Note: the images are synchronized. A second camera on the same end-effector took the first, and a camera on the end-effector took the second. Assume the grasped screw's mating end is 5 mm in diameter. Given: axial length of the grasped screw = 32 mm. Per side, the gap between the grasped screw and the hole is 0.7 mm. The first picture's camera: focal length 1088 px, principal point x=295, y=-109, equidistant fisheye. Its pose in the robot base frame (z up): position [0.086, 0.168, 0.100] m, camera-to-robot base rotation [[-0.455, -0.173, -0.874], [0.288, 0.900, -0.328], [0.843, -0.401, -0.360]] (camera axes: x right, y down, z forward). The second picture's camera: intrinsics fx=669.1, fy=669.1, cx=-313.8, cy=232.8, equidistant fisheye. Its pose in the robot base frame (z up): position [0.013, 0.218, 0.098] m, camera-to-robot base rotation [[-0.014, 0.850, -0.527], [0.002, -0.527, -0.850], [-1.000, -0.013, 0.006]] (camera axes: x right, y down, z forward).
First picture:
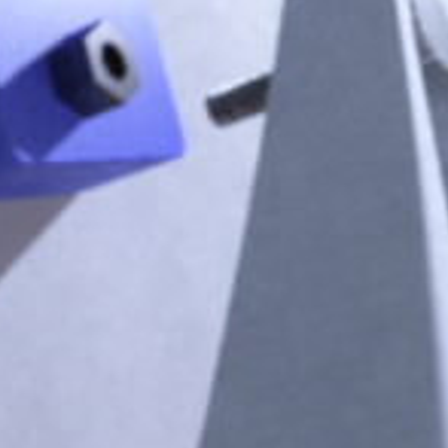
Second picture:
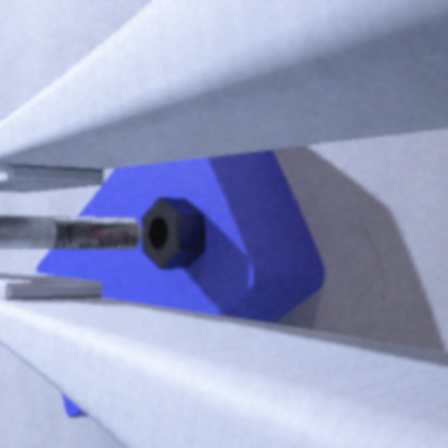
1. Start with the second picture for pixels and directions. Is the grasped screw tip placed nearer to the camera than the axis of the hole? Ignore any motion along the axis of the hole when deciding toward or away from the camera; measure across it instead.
yes
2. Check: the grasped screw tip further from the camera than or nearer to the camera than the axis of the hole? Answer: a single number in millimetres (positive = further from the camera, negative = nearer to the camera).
-16.8
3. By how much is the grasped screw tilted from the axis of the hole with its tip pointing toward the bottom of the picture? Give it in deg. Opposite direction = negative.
0
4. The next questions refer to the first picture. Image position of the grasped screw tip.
x=215, y=111
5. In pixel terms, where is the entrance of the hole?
x=114, y=61
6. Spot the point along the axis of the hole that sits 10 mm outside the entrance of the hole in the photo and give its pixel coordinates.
x=167, y=38
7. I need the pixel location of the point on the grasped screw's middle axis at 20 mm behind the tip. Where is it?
x=350, y=58
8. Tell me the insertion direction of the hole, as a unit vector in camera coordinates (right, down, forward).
[-0.84, 0.40, 0.36]
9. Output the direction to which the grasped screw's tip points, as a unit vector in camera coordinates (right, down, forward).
[-0.84, 0.40, 0.36]
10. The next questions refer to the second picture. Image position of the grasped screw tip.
x=132, y=234
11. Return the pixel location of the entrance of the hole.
x=158, y=233
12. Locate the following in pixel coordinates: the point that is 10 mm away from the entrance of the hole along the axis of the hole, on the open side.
x=118, y=232
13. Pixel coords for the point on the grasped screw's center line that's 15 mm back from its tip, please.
x=54, y=232
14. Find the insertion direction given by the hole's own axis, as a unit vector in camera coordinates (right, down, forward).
[1.00, 0.01, -0.01]
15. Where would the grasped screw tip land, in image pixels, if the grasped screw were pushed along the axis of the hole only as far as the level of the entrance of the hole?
x=217, y=235
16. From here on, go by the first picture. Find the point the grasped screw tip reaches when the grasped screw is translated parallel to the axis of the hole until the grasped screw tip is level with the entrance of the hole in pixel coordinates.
x=99, y=154
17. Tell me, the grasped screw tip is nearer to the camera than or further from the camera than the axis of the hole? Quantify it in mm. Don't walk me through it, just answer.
12.2 mm nearer
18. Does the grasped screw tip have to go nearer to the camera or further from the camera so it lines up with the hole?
further
